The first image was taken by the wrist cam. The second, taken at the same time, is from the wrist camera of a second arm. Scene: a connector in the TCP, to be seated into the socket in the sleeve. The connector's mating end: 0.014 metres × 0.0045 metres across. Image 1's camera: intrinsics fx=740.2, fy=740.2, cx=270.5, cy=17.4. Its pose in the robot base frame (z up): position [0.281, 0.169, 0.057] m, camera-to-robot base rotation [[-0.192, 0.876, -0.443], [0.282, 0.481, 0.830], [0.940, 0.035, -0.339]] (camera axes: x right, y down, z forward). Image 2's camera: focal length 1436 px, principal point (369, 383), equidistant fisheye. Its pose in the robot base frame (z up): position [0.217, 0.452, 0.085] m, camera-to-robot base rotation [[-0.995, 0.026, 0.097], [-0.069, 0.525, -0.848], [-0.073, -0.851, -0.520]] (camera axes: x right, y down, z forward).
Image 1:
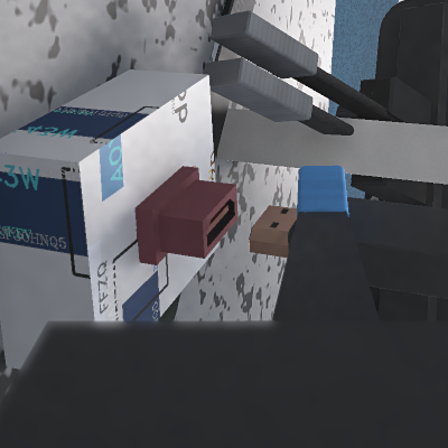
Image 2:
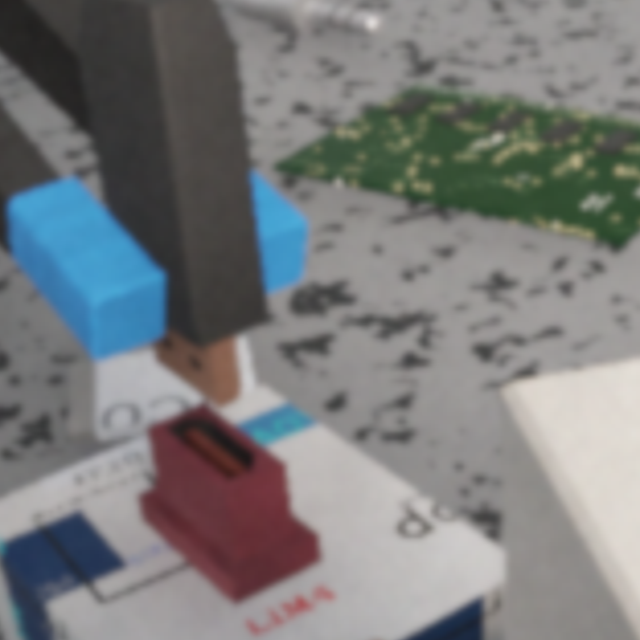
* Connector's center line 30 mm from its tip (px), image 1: (405, 245)
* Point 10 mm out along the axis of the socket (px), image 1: (265, 226)
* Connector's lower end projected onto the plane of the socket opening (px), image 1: (221, 219)
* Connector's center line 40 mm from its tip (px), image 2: (153, 37)

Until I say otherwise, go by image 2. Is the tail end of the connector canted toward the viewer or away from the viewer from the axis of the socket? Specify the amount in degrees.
0°
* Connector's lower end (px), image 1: (260, 225)
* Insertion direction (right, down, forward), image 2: [0.07, 0.85, 0.52]

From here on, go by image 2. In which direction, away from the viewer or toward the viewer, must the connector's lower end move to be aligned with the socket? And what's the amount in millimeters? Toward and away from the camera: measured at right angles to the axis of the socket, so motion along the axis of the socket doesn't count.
0.0 mm
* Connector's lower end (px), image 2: (203, 378)
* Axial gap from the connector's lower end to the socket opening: 8.9 mm
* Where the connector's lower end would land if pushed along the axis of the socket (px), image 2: (213, 444)
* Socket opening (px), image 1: (221, 219)
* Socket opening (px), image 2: (213, 444)
